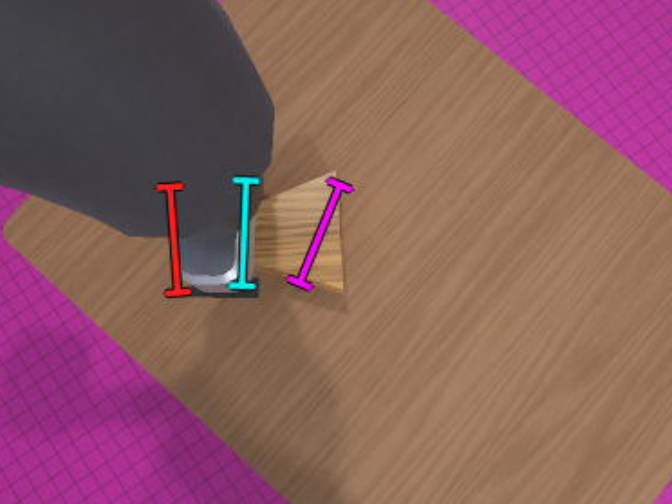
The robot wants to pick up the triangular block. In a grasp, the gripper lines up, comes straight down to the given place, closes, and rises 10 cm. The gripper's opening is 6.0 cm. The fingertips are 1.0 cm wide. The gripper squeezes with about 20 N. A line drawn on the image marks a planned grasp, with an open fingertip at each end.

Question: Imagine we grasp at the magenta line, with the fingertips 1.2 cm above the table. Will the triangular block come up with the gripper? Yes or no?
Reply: No
